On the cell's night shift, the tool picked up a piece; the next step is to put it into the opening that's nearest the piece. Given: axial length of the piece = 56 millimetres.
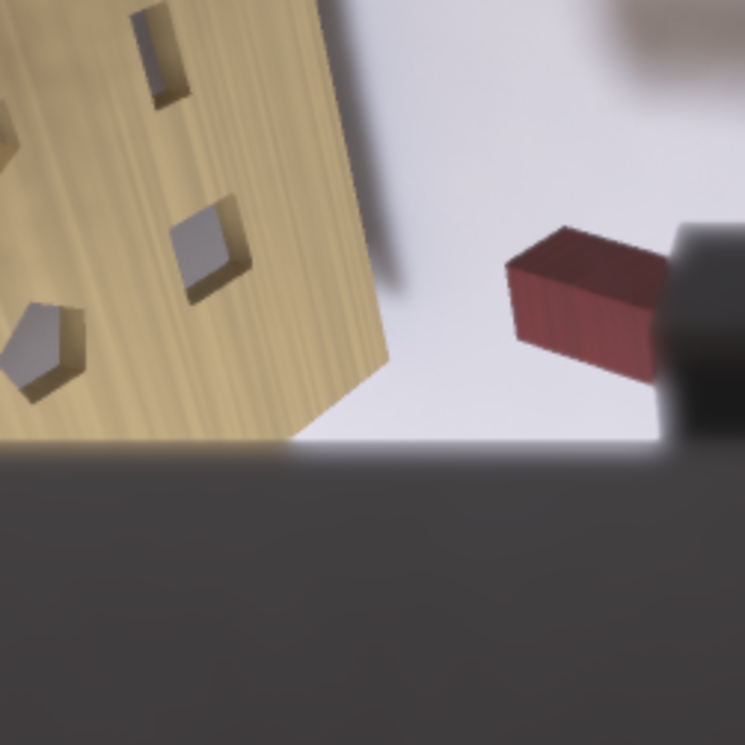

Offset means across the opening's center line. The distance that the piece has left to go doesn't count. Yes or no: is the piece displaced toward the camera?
No
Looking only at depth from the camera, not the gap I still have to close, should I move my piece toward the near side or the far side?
Toward the near side.
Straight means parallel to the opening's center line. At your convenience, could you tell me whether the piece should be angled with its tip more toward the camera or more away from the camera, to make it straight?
Toward
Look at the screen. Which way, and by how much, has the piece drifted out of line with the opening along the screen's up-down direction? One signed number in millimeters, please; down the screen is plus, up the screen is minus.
-3.9 mm
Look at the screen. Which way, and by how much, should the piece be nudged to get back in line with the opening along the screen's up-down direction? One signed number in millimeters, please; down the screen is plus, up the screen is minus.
+3.9 mm
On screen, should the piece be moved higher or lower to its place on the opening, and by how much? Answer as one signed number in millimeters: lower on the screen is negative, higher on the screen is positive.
-3.9 mm
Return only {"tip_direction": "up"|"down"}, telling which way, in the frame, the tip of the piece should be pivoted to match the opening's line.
{"tip_direction": "down"}
